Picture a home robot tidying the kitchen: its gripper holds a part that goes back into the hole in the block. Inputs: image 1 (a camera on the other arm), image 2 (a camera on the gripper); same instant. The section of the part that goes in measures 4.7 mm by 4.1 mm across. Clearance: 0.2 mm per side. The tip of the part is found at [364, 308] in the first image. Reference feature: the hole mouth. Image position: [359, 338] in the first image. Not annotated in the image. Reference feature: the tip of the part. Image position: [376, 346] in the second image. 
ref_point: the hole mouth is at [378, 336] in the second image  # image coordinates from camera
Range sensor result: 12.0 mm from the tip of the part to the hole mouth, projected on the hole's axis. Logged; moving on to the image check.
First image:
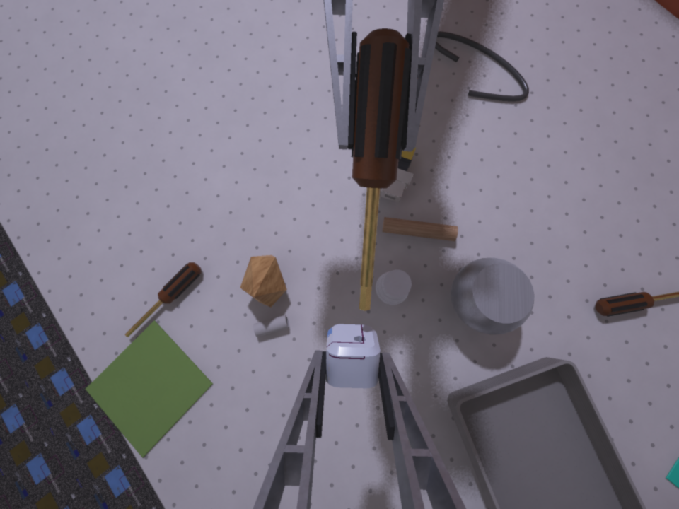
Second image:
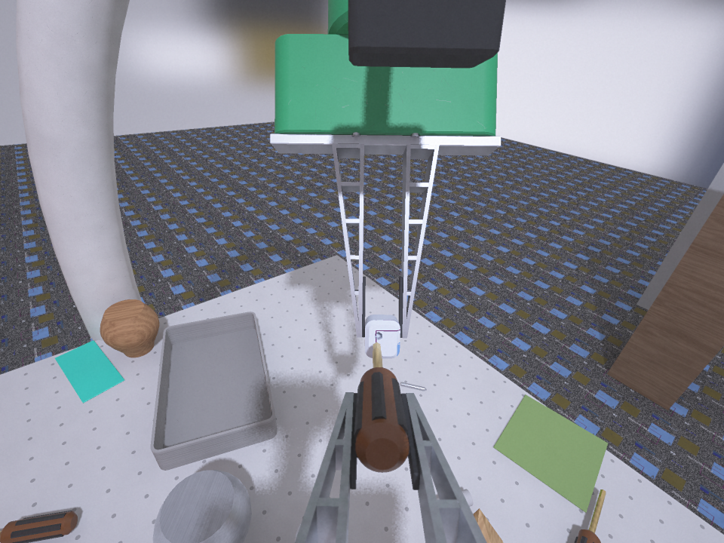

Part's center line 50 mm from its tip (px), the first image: [374, 178]
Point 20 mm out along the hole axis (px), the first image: [362, 291]
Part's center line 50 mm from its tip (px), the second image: [378, 385]
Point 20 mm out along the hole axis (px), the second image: [380, 347]
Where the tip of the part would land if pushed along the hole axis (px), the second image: [375, 339]
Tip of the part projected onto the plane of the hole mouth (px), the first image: [363, 336]
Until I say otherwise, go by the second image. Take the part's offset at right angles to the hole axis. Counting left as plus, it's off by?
2 mm
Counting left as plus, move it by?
-2 mm
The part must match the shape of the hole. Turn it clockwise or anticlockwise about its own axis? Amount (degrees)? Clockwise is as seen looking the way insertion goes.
Unclear from this view: somewhere between 25° clockwise and 5° anticlockwise. A closer look or another angle would help.
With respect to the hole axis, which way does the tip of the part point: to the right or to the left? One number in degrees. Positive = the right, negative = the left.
+1
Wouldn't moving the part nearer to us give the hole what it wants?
Yes
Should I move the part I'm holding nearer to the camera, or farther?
I should move it nearer.
